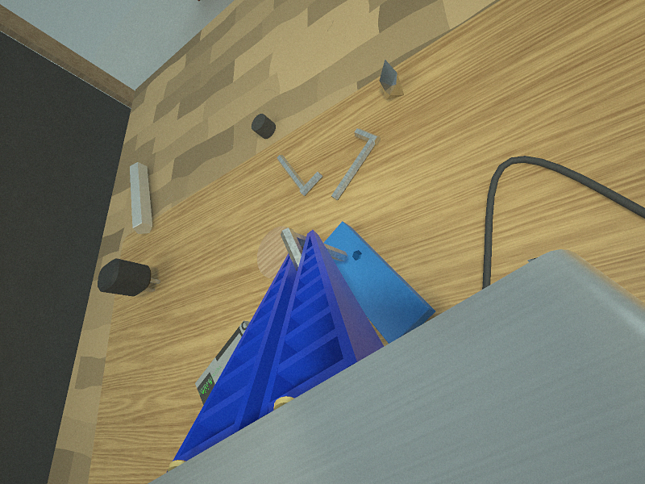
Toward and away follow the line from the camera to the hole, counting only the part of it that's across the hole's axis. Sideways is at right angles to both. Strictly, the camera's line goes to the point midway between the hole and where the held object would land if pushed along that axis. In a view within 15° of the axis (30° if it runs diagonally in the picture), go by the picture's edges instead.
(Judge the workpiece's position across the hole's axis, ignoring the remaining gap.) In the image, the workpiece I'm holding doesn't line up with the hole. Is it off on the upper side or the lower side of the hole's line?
lower
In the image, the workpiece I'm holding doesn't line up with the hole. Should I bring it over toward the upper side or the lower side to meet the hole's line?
upper
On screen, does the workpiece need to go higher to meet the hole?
Yes
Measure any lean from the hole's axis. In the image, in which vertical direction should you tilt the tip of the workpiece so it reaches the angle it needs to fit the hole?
Down
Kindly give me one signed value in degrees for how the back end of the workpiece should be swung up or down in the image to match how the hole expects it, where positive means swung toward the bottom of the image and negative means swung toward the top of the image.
-3°
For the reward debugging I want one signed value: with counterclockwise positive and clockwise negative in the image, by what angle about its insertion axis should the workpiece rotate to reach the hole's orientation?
13°
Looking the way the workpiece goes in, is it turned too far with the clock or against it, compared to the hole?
With it
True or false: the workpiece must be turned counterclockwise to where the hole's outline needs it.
True
